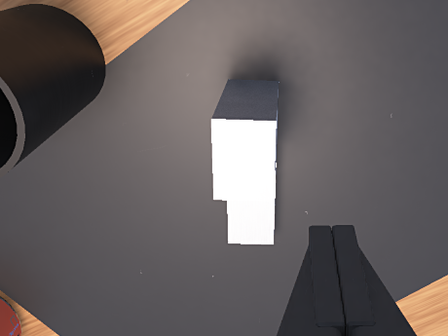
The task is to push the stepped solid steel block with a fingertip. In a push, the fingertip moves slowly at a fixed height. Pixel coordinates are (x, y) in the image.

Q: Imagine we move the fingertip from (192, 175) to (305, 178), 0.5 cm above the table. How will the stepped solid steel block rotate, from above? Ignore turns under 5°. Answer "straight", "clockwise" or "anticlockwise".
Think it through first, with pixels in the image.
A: In the image, it goes mostly right.
The center of mass is at (249, 151). Projected to the push's height, it's at (252, 136).
The push's line passes below the center of mass.
Pushing right, below the center of mass, turns it counterclockwise.
Answer: anticlockwise
